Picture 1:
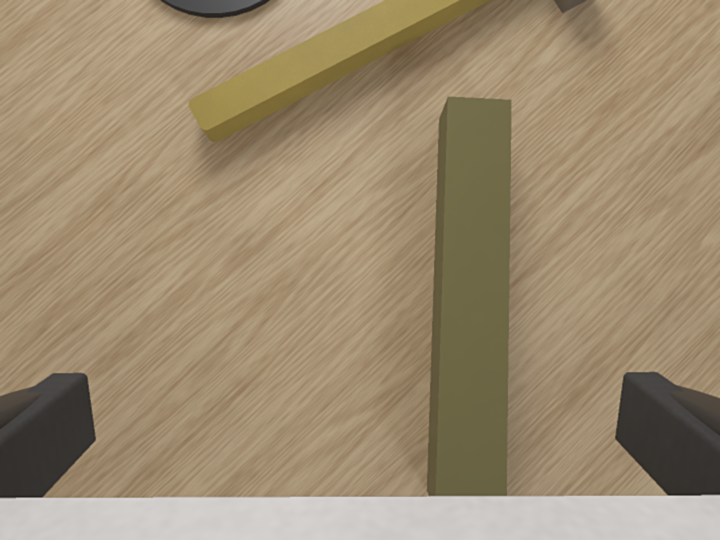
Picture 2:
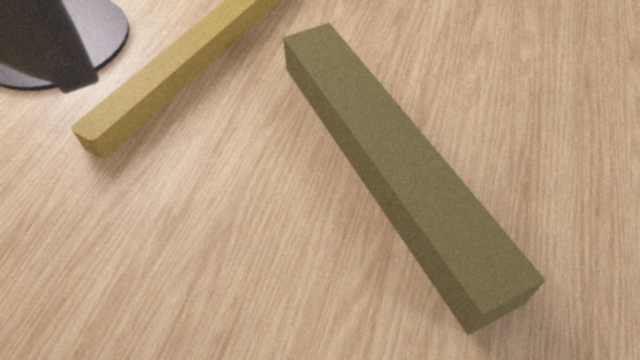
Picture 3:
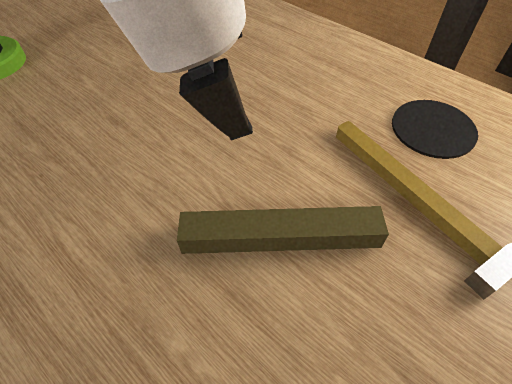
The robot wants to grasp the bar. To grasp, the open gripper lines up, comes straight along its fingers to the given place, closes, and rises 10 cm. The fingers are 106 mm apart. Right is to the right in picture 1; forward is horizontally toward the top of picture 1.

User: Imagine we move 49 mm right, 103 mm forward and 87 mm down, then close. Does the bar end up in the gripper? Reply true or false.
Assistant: false

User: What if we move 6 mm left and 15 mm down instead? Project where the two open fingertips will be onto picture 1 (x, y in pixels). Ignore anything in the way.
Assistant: (100, 397) and (555, 396)
